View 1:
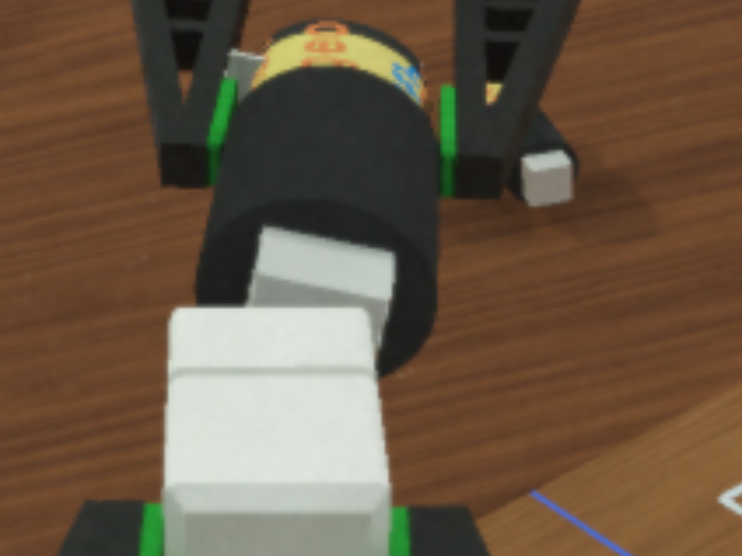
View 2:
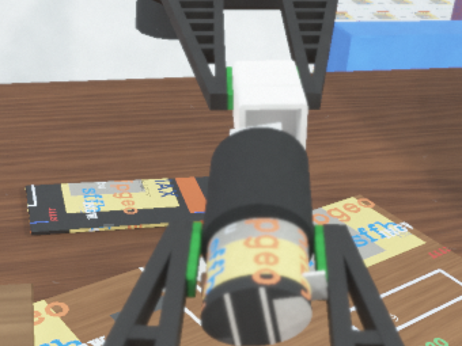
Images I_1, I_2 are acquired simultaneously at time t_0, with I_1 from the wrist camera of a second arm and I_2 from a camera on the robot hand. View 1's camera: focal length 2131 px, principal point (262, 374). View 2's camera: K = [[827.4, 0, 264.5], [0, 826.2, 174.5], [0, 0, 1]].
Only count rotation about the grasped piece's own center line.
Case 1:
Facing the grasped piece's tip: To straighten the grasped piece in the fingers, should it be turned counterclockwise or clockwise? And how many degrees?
Counterclockwise, 10°
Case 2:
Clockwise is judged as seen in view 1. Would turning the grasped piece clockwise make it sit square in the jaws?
No
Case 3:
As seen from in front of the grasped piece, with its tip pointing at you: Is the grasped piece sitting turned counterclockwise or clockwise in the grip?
Clockwise
